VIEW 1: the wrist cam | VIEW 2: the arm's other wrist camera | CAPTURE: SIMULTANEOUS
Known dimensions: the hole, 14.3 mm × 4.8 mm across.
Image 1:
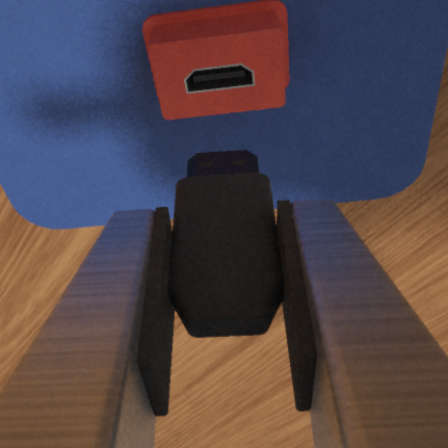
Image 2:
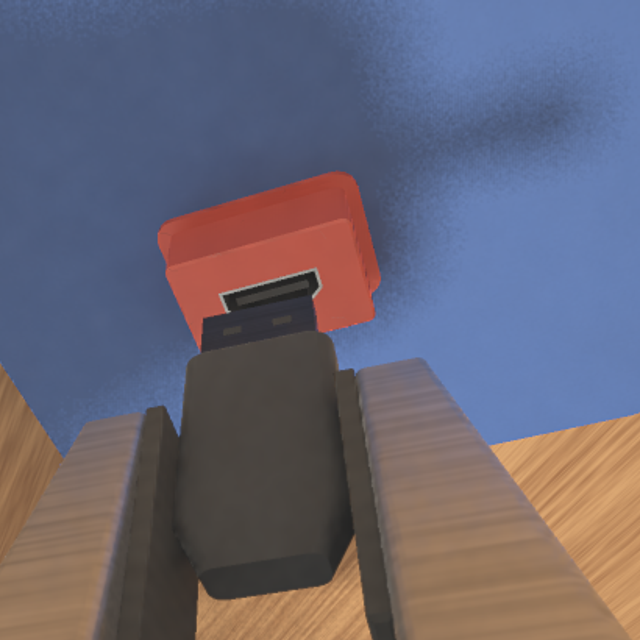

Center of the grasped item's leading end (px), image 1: [222, 159]
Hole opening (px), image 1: [219, 78]
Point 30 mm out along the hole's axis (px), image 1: [221, 164]
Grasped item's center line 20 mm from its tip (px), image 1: [224, 230]
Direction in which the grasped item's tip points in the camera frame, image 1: [0.00, -0.67, 0.74]
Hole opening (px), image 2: [272, 295]
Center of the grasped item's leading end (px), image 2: [261, 319]
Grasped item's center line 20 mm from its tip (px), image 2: [263, 428]
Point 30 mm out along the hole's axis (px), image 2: [278, 435]
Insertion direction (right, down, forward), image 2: [0.01, -0.64, 0.77]
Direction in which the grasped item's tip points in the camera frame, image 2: [0.01, -0.64, 0.77]
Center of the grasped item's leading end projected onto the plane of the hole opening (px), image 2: [259, 247]
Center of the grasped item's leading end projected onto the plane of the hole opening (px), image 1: [220, 112]
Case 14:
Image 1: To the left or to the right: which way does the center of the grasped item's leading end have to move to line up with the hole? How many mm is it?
0.2 mm left
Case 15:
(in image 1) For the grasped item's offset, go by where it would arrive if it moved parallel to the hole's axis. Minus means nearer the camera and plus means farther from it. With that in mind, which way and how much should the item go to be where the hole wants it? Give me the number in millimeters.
-8.6 mm
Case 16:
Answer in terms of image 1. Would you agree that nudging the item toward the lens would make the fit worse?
No
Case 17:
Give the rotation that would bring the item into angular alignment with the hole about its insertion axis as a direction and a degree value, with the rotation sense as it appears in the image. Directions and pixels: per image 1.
anticlockwise 3 deg
